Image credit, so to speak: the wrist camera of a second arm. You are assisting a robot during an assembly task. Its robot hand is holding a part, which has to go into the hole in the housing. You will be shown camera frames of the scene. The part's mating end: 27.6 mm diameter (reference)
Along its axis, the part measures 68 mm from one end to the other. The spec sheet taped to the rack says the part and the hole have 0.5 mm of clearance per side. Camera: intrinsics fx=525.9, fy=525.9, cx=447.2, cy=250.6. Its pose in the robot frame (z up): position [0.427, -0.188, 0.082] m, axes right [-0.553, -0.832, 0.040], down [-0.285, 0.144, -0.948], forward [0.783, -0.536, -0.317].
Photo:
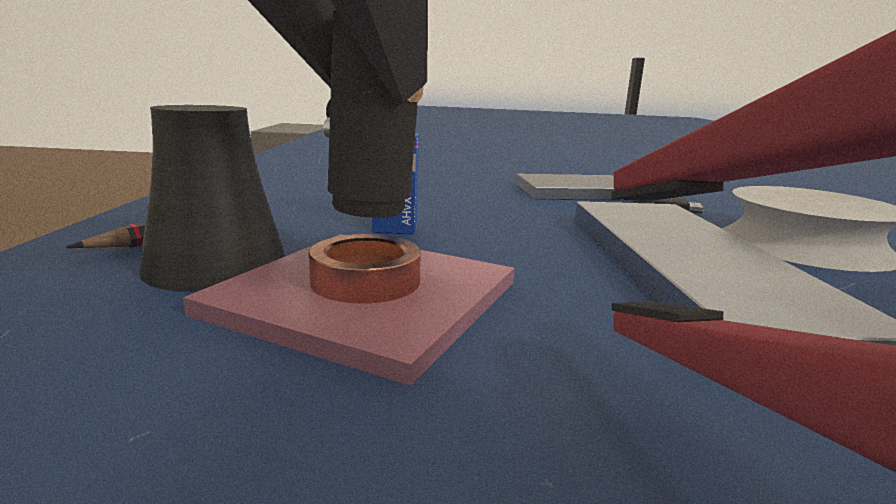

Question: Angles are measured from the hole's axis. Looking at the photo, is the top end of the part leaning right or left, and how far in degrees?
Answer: Right, 3.5°
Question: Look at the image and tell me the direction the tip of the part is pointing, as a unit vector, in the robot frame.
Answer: [0.02, 0.06, -1.00]
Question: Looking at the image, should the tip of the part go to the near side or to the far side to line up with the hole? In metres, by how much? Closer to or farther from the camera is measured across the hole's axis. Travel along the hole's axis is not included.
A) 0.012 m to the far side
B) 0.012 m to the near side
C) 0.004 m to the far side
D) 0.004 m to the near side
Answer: B
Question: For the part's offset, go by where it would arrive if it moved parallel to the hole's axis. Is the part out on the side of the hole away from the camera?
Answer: Yes
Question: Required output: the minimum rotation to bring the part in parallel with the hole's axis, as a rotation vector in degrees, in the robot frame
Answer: [-3, 1, 0]
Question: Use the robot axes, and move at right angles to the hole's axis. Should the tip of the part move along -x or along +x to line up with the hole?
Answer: -x
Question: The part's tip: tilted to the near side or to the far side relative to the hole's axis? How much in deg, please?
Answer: near side, 0.1 degrees
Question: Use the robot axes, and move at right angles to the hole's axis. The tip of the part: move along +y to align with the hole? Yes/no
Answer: yes
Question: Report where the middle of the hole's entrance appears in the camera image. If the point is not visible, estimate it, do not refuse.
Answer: (365, 249)
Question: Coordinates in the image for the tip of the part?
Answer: (368, 208)
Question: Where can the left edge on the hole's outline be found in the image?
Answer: (326, 250)
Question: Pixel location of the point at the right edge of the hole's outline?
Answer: (404, 249)
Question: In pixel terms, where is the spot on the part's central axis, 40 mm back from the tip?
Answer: (374, 101)
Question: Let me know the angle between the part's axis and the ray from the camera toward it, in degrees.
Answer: 76.1 degrees
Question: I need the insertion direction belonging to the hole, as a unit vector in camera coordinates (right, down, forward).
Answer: [-0.04, 0.95, 0.32]
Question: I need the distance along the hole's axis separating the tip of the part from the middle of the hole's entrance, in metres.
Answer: 0.013 m
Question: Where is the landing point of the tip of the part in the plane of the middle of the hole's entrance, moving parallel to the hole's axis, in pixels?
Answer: (368, 240)
